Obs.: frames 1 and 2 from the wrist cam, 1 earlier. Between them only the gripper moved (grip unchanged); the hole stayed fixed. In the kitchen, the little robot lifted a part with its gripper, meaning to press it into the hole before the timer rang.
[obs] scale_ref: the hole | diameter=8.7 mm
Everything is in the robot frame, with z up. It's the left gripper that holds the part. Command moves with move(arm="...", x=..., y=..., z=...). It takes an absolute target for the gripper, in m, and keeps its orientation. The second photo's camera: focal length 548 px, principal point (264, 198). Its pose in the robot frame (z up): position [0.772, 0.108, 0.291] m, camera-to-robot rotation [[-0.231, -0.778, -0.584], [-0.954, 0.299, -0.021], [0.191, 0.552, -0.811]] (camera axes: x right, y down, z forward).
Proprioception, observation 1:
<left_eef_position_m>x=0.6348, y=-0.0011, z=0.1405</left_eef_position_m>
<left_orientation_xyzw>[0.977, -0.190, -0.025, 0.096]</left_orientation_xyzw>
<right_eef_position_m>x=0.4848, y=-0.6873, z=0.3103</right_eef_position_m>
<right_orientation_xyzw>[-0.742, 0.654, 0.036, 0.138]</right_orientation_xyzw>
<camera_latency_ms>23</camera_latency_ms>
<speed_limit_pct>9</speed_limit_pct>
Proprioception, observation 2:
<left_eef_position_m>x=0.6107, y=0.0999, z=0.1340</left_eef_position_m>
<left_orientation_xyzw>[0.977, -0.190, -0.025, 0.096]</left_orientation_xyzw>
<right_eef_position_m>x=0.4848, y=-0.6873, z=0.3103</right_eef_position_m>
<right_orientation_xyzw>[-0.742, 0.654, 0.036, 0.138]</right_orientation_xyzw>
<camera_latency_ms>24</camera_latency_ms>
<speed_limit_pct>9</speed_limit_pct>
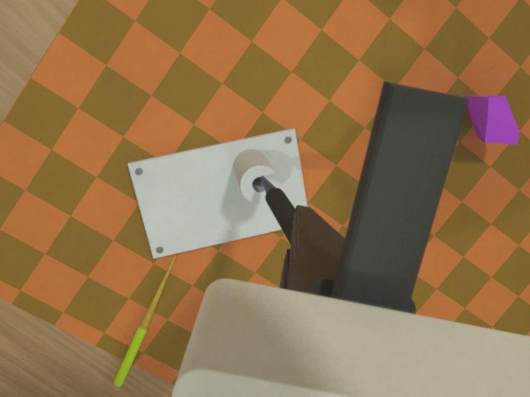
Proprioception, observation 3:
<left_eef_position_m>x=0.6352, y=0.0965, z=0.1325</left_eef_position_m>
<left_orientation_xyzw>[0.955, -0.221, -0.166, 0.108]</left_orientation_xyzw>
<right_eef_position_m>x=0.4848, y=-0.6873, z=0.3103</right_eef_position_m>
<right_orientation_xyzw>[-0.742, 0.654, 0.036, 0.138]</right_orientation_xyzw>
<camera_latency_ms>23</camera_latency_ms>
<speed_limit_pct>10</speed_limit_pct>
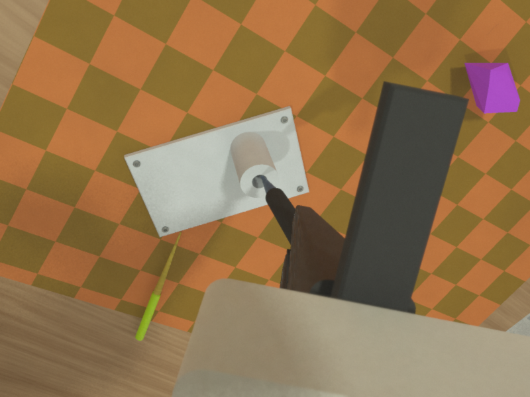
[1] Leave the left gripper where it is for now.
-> move(arm="left", x=0.6352, y=0.0965, z=0.1325)
